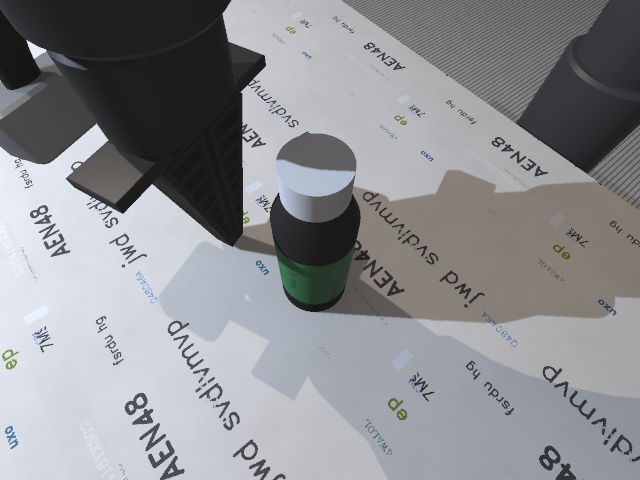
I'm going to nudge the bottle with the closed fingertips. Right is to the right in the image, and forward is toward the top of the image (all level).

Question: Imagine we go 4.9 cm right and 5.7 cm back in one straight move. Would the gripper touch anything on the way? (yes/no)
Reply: yes
